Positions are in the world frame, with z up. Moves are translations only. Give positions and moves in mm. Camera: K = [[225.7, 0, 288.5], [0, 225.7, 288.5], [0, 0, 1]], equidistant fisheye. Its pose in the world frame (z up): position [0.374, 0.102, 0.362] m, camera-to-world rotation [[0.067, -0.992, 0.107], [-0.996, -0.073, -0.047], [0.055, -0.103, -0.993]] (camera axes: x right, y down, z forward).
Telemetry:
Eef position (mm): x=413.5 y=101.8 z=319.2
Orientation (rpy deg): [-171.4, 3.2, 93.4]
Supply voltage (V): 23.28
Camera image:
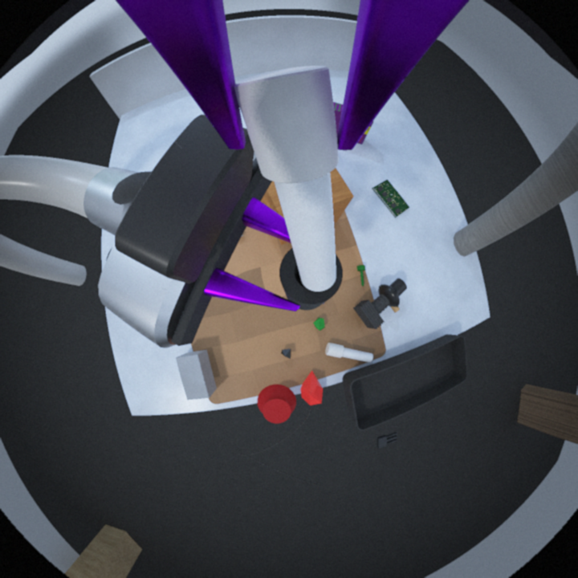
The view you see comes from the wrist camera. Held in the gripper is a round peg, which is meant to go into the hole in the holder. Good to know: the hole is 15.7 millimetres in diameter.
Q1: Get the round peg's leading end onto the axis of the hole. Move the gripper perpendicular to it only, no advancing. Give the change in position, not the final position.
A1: x=3.0 y=3.2 z=-0.4
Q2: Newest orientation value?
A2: [-171.4, 3.2, 93.4]
